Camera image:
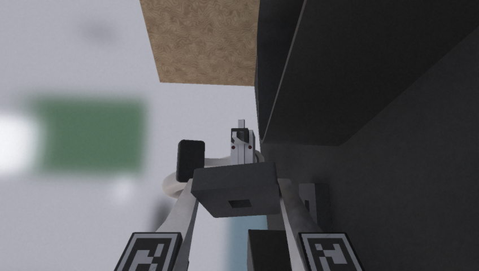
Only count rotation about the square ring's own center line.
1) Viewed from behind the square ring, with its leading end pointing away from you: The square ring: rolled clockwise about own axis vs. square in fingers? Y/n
No
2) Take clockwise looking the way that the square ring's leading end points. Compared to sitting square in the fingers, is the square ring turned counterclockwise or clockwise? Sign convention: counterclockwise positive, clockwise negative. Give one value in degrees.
11
